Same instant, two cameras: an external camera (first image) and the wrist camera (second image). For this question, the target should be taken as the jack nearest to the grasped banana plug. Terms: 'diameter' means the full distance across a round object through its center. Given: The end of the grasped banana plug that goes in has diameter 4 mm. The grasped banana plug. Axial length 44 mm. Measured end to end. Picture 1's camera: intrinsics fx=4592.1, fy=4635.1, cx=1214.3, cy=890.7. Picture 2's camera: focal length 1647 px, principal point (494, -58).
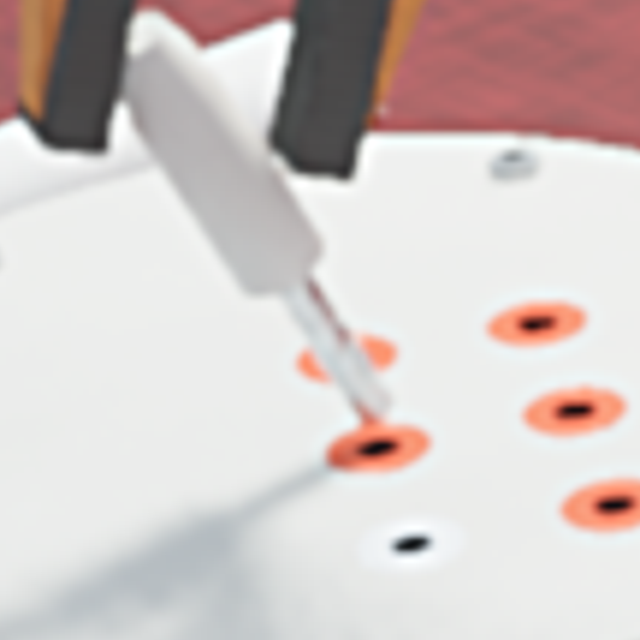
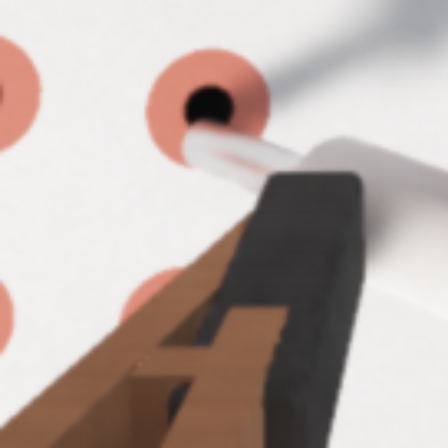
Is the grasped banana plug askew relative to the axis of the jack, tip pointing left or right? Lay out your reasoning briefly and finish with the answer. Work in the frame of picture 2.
Tip at (200, 143)
20 mm back along its center line: (352, 204)
If it were straight, that would be at (255, 224)
The difference has a component of 102.6 px right
At about 14.3 px/mm, that's 102.6 / 14.3 = 7.2 mm
Its tail end leans asin(7.2 / 20) = 21° that way, so its tip points left
Final answer: left
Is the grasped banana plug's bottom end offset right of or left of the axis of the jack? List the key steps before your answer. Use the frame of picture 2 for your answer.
Tip at (200, 143), jack at (208, 109)
Gap along the axis ≈ 2.2 mm
Pushed straight in, it lands at (195, 135)
Its miss has a component of 13.7 px left
Scale that way ≈ 12.52 px/mm
Offset = 13.7 / 12.52 = 1.1 mm
Final answer: left
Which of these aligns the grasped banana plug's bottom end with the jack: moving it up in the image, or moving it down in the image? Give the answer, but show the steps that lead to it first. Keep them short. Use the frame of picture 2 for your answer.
Tip at (200, 143), jack at (208, 109)
Gap along the axis ≈ 2.2 mm
Pushed straight in, it lands at (195, 135)
Its miss has a component of 24.9 px down in the image
Scale that way ≈ 12.07 px/mm
Offset = 24.9 / 12.07 = 2.1 mm
Final answer: up
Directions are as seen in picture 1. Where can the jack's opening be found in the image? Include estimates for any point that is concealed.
(378, 448)
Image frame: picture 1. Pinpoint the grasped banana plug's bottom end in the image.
(379, 414)
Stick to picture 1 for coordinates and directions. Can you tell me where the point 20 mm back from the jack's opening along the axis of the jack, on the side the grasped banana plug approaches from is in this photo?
(345, 248)
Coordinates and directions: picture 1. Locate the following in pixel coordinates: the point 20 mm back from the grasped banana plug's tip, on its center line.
(270, 247)
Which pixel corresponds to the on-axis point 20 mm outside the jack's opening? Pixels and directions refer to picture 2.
(263, 183)
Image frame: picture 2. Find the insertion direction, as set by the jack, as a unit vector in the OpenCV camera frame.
[-0.35, -0.16, 0.92]
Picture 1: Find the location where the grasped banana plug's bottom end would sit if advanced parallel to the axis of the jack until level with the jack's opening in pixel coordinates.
(382, 435)
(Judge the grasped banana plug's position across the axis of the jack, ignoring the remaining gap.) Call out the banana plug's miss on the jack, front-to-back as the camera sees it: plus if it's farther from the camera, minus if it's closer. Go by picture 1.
+2.3 mm
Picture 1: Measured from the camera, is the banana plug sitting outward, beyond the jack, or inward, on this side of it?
Outward
